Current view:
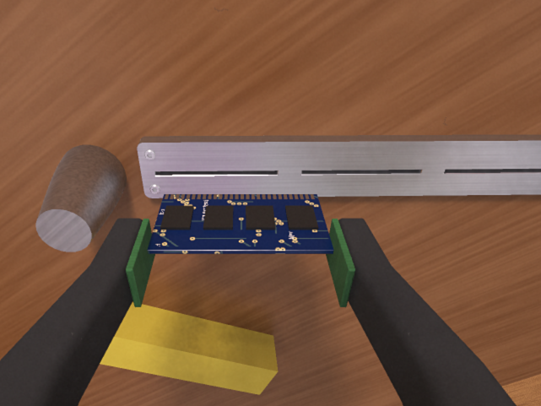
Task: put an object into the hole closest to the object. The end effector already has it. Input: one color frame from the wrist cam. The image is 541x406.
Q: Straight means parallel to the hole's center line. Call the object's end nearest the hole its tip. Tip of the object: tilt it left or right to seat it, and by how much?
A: Left by 2°

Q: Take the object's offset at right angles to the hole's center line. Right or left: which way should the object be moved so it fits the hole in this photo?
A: left

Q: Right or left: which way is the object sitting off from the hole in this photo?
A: right

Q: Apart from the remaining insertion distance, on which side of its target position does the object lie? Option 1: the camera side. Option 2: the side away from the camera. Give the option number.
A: 1

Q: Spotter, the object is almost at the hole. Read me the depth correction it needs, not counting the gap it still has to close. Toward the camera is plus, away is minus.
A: -11.6 mm

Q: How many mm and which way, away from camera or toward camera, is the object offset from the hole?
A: 11.6 mm toward the camera.
